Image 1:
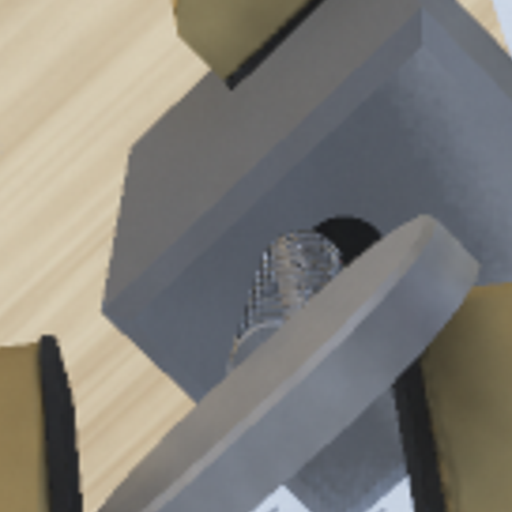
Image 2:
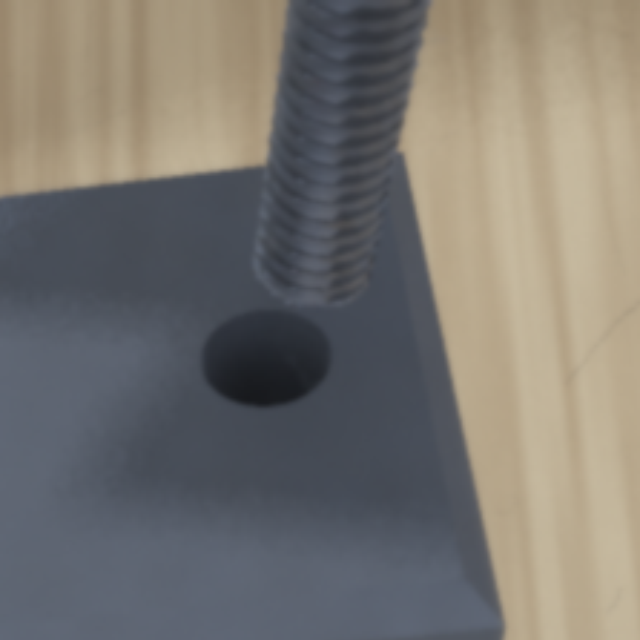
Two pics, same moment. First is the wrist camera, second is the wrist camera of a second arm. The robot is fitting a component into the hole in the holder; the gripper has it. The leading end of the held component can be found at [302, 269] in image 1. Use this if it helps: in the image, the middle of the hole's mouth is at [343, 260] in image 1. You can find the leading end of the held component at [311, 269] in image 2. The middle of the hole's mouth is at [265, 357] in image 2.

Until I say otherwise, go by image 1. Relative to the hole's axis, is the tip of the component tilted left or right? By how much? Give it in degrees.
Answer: right, 3 deg
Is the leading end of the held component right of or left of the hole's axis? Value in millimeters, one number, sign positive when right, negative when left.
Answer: -2.0
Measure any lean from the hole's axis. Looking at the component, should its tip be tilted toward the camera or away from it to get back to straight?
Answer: toward
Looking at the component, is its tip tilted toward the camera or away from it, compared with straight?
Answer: away
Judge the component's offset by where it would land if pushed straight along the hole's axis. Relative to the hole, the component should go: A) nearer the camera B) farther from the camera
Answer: B
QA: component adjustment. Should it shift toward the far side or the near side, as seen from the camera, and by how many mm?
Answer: Far side, 0.7 mm
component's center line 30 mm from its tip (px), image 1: [264, 431]
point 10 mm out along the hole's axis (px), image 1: [355, 325]
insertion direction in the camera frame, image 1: [0.05, -0.32, 0.95]
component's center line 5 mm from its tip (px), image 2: [332, 147]
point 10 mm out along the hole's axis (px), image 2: [254, 113]
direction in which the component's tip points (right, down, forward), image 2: [-0.03, 0.51, 0.86]
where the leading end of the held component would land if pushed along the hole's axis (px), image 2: [311, 324]
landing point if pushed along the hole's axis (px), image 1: [300, 254]
